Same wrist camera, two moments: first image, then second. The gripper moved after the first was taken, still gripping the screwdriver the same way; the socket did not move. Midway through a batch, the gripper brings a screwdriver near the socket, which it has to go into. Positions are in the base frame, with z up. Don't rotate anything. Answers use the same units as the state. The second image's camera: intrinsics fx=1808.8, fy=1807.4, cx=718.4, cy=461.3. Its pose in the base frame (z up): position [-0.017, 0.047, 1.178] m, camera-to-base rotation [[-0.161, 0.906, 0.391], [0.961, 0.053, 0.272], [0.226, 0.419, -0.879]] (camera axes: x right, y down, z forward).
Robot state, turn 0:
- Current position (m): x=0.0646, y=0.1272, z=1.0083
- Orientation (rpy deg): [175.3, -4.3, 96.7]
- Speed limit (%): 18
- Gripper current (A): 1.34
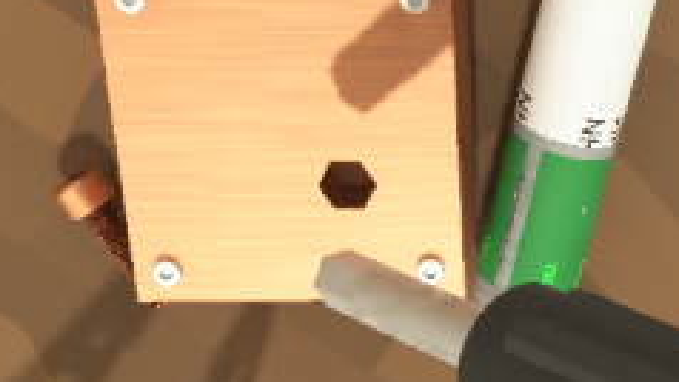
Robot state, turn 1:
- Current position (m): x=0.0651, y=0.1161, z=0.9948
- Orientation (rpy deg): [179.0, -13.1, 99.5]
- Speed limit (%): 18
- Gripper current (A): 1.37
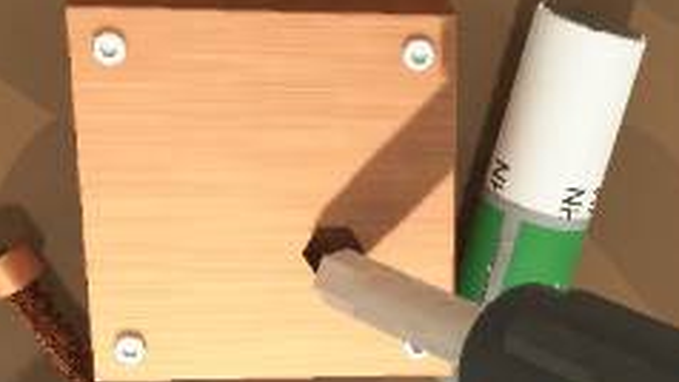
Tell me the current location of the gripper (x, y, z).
x=0.0651, y=0.1161, z=0.9948
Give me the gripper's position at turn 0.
x=0.0646, y=0.1272, z=1.0083
